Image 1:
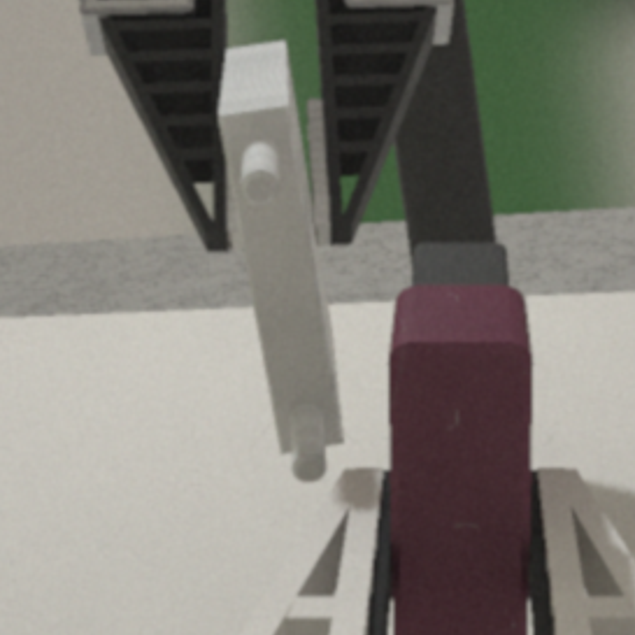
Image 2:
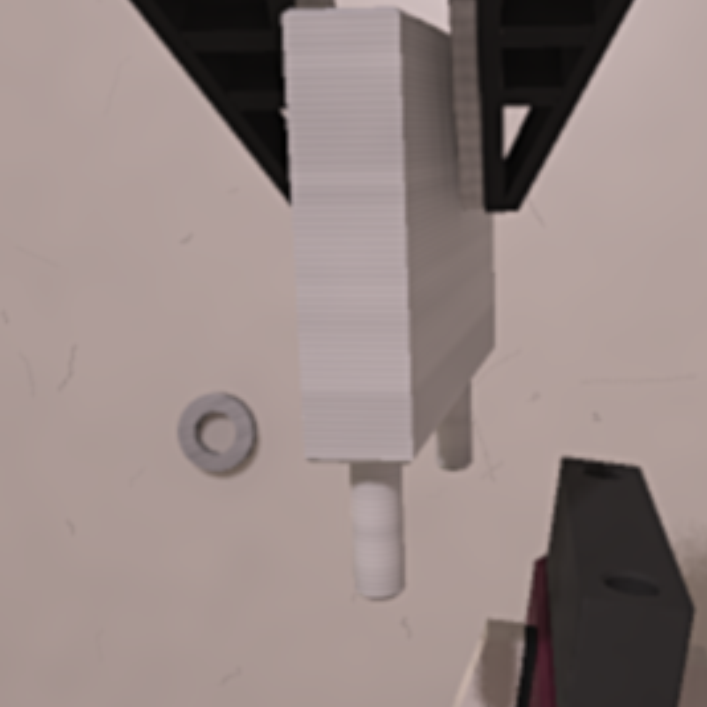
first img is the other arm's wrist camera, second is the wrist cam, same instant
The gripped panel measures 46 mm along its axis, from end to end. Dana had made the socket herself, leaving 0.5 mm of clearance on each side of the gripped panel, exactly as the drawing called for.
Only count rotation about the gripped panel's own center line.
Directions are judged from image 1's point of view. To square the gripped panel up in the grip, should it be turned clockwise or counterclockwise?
clockwise
